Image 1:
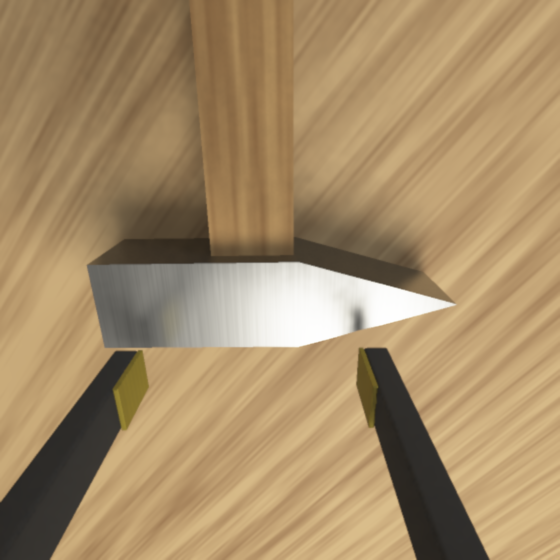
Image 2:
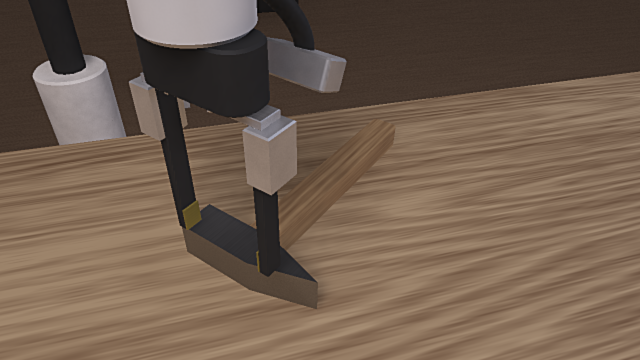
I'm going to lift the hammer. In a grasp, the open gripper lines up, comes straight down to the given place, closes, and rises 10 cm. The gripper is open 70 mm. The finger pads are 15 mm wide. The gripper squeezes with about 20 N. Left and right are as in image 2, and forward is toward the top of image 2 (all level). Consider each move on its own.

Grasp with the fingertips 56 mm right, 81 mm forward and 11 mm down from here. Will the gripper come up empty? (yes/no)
yes

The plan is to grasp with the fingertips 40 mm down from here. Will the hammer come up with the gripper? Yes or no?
No

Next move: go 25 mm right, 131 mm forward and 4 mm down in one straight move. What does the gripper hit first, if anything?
Nothing
